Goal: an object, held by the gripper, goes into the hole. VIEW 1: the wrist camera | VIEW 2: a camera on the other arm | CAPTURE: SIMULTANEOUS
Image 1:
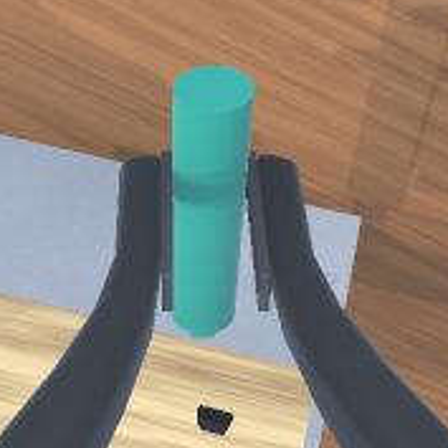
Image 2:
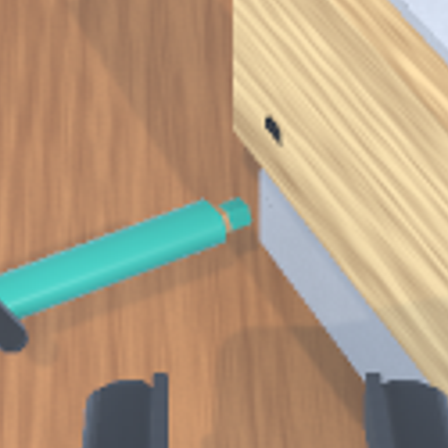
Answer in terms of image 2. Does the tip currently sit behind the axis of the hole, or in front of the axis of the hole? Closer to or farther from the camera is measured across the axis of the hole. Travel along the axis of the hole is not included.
Behind
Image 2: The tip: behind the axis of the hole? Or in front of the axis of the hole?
Behind
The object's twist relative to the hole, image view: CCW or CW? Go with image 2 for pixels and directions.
CCW
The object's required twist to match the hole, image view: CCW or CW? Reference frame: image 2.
CW
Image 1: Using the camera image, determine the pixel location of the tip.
[202, 329]
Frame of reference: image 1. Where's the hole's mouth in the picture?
[213, 420]
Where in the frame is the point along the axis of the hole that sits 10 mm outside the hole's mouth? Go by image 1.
[216, 392]
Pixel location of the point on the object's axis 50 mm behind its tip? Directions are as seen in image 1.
[211, 126]
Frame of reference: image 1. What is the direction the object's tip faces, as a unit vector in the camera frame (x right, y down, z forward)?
[0.02, 0.62, 0.78]
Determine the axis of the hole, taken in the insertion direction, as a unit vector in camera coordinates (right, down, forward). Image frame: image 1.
[0.02, 0.62, 0.78]
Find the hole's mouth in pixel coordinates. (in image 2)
[273, 129]
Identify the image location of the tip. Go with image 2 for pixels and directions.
[244, 209]
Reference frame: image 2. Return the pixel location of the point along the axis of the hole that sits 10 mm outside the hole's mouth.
[209, 152]
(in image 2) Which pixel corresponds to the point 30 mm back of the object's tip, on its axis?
[47, 282]
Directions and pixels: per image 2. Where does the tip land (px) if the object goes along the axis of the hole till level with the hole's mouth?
[285, 193]
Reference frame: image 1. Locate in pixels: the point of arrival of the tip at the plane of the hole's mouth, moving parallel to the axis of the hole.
[201, 348]
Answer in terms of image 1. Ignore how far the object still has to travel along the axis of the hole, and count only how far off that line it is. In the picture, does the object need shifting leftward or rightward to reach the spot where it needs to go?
It needs shifting rightward.
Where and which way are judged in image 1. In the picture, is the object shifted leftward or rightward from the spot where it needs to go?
It's shifted leftward.
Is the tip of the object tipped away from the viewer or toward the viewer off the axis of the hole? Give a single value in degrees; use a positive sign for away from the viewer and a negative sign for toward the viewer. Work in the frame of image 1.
0
